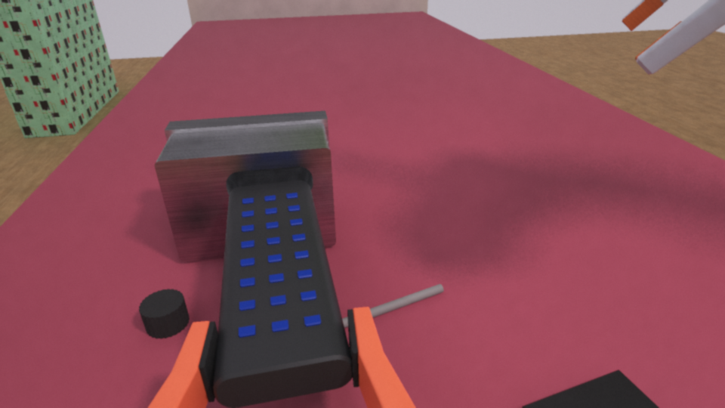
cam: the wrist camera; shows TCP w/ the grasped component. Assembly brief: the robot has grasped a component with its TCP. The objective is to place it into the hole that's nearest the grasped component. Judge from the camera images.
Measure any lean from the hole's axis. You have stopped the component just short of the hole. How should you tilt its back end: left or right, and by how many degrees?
Left, 3°
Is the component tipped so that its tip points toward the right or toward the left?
Its tip points toward the left.
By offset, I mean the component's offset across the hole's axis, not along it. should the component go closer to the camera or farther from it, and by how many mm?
closer to the camera, 4.5 mm
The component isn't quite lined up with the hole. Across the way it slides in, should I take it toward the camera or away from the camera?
toward
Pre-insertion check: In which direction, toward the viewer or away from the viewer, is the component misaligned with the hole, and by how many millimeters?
Away from the viewer, 4.5 mm
